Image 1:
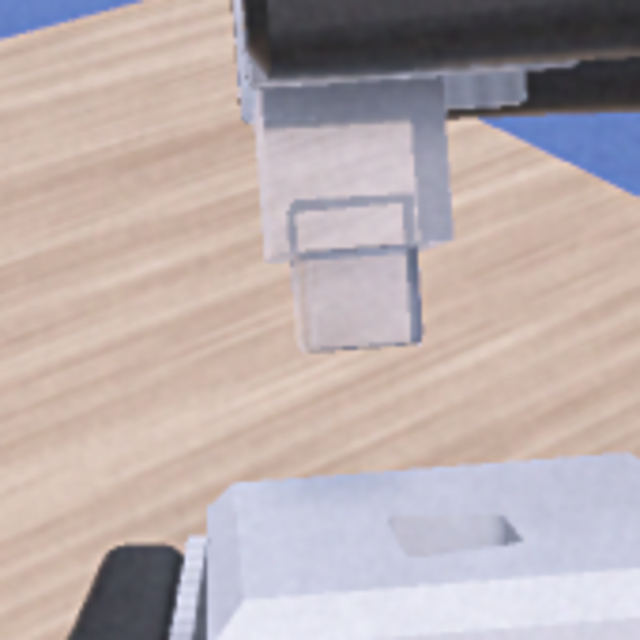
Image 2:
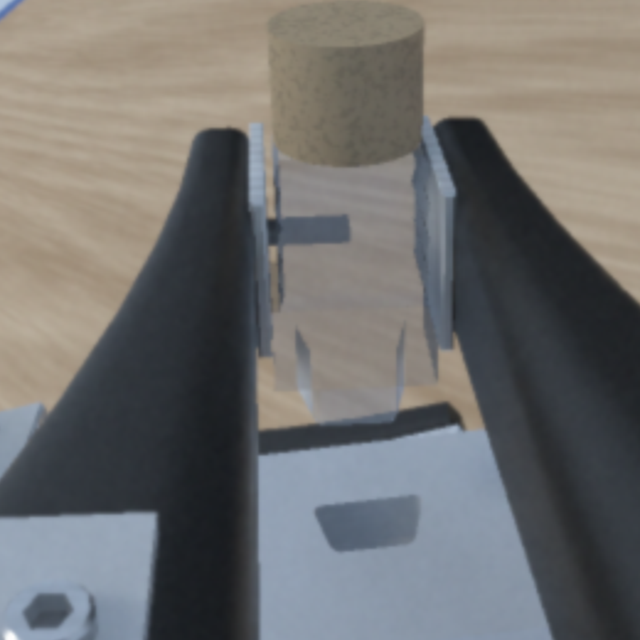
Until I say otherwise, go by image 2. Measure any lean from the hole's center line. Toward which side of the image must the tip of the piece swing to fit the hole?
Right
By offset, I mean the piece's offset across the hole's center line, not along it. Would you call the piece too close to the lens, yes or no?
No
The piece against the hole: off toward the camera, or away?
away
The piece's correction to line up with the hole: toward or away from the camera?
Toward
